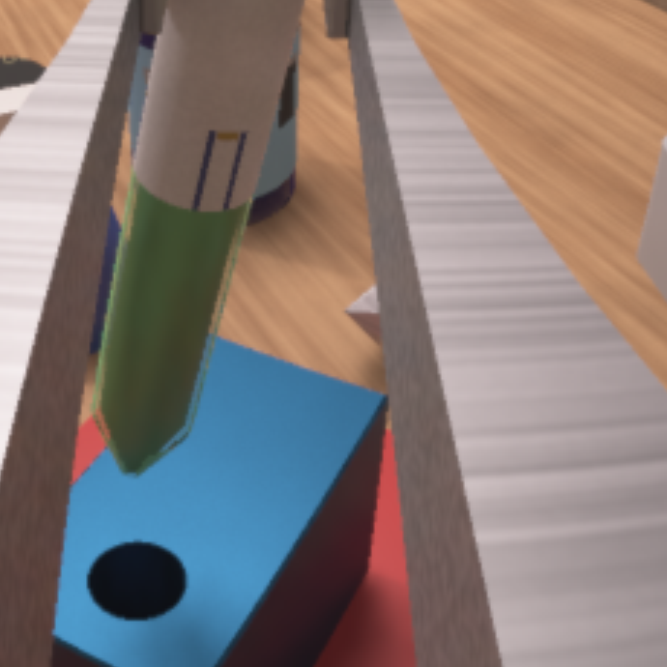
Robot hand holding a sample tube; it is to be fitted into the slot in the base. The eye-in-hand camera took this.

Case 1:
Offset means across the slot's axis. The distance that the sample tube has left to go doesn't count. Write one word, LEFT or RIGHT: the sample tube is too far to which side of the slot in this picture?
RIGHT

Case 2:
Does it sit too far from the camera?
Yes.

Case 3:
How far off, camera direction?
4.2 mm too far from the camera.

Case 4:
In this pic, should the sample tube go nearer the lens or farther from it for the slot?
Nearer

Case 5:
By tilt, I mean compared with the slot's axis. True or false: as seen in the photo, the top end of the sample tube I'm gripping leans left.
False
